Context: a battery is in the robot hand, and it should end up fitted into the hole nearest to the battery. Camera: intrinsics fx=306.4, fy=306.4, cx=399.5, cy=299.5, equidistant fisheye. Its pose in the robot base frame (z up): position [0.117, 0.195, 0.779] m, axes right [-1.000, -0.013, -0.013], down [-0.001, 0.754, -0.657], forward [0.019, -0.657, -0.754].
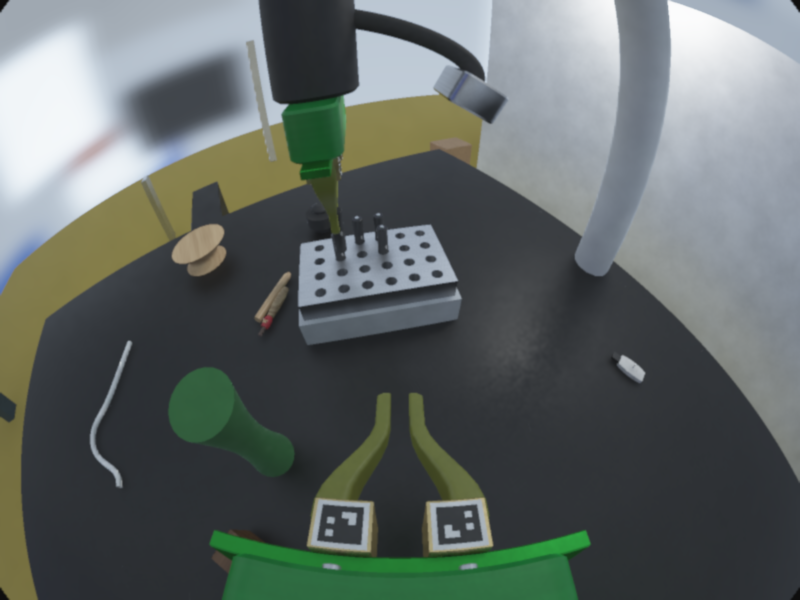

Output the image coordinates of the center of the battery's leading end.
(341, 249)
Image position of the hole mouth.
(342, 272)
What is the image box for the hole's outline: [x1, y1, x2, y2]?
[336, 268, 348, 276]
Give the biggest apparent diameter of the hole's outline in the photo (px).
12 px
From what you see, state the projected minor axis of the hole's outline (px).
8 px
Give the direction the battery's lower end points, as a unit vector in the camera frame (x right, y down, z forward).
[-0.01, 0.61, 0.80]
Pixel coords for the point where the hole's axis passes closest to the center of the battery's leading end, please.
(337, 250)
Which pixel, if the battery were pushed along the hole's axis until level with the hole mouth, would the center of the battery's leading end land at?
(345, 272)
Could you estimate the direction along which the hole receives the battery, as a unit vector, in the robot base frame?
[0.00, 0.00, -1.00]
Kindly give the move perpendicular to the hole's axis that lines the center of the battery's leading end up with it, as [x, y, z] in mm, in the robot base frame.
[3.2, 0.4, 0.0]
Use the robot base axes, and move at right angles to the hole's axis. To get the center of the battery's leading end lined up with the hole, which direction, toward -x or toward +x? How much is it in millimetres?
+x, 3.2 mm
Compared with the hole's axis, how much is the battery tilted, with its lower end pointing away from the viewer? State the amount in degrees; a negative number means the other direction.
4
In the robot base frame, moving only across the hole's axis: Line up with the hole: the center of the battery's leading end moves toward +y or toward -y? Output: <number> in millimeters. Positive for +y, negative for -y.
0.4
